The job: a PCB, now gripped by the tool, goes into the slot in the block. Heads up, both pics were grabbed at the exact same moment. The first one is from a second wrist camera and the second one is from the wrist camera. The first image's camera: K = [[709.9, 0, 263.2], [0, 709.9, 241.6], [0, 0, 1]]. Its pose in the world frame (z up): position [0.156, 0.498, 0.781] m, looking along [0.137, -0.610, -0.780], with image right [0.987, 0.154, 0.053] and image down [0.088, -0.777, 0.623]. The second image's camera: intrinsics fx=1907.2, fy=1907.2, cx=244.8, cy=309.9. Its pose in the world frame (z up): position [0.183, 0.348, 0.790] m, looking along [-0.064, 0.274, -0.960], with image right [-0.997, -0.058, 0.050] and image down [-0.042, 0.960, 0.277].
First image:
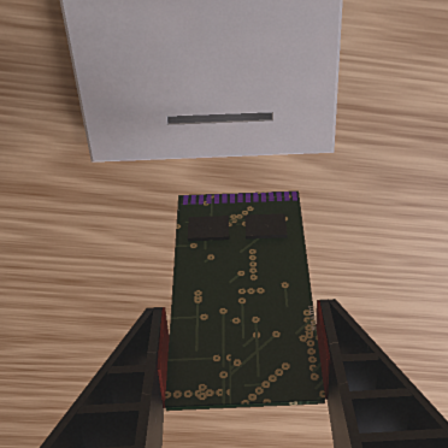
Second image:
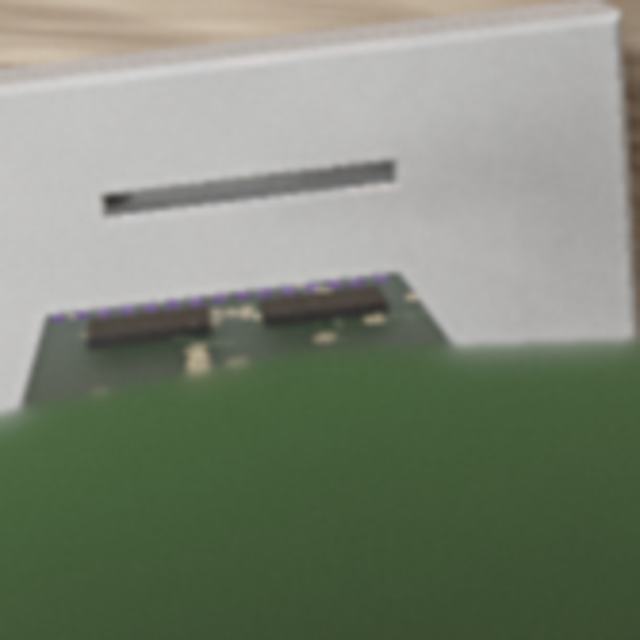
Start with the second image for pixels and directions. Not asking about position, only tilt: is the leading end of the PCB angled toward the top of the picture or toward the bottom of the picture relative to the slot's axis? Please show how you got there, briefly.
Leading end at (224, 301)
20 mm back along its center line: (233, 349)
If it were straight, that would be at (234, 371)
The difference has a component of 22.2 px toward the top of the picture
At about 12.29 px/mm, that's 22.2 / 12.29 = 1.8 mm
Its rear end leans asin(1.8 / 20) = 5° that way, so its leading end points toward the bottom of the picture
Answer: down
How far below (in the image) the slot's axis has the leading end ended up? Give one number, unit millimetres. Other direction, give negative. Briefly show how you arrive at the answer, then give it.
Leading end at (224, 301), slot at (251, 189)
Gap along the axis ≈ 41.7 mm
Pushed straight in, it lands at (208, 197)
Its miss has a component of 7.3 px toward the bottom of the picture
Scale that way ≈ 8.99 px/mm
Offset = 7.3 / 8.99 = 0.8 mm
Answer: +0.8
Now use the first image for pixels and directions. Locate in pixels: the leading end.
(238, 194)
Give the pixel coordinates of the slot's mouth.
(220, 118)
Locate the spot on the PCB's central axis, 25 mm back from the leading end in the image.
(240, 263)
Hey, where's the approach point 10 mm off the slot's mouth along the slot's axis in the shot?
(220, 134)
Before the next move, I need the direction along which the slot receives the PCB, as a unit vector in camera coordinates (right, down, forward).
[-0.05, -0.62, 0.78]
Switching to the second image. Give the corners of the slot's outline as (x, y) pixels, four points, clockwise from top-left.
(102, 195), (396, 160), (398, 183), (105, 218)
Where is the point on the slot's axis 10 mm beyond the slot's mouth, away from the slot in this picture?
(256, 210)
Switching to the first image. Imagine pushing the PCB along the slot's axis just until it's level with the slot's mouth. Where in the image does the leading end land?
(235, 117)
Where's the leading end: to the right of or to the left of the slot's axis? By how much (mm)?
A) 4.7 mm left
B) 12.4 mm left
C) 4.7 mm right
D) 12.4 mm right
C
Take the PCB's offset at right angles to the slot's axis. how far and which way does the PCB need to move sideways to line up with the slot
4.7 mm left
